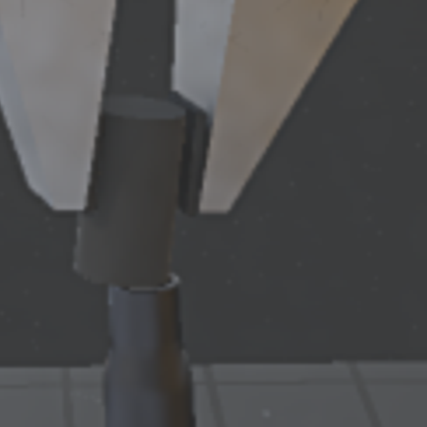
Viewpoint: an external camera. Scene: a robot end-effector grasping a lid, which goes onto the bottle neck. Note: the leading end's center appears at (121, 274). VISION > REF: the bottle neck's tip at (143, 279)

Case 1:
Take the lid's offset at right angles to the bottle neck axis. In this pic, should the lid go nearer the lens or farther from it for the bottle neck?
Farther

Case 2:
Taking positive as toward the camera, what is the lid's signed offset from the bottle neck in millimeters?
+7.2 mm

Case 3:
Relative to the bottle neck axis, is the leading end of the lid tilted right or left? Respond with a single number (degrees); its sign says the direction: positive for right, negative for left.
-8
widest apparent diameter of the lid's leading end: 95 px
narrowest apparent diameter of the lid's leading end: 28 px
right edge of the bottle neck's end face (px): (179, 279)
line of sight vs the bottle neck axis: 71°
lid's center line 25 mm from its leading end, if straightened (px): (114, 121)
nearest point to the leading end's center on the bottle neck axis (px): (142, 259)
